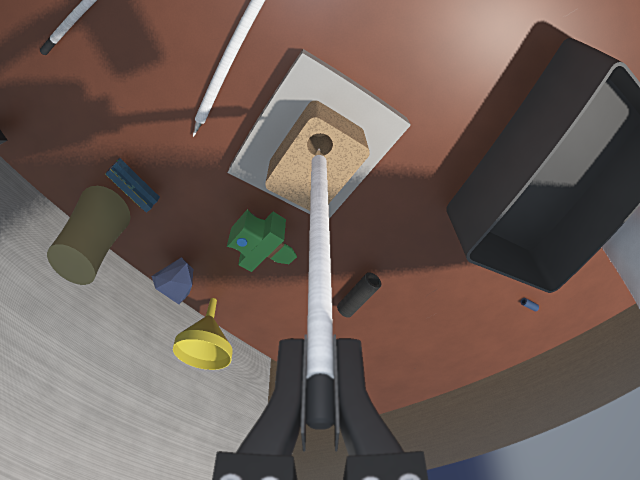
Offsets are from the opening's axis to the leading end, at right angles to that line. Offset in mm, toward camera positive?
5 mm

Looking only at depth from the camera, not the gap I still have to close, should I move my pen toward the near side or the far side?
Toward the far side.
